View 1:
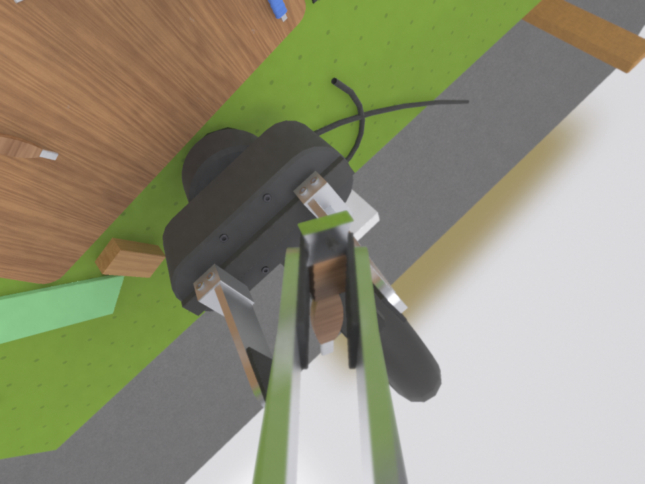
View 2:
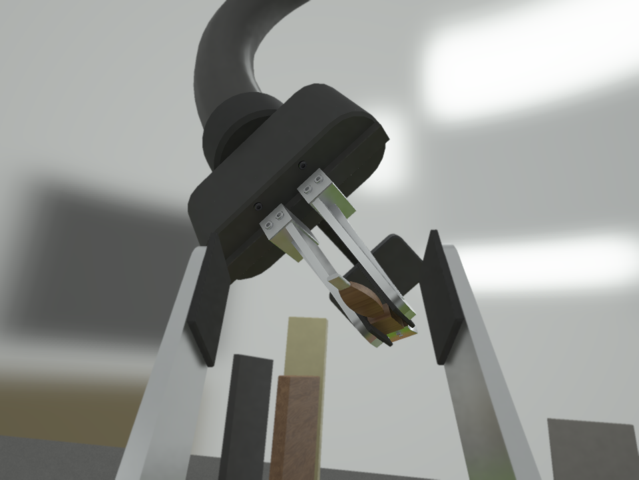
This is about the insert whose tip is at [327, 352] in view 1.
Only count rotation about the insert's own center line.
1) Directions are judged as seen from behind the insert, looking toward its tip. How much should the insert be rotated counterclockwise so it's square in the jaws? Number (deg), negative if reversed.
-22

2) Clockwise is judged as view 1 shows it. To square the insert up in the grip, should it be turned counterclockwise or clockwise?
Clockwise

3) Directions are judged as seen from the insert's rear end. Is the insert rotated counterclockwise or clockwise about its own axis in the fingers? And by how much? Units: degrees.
Counterclockwise, 22 deg

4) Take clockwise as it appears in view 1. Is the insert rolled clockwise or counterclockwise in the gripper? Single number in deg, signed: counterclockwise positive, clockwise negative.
22
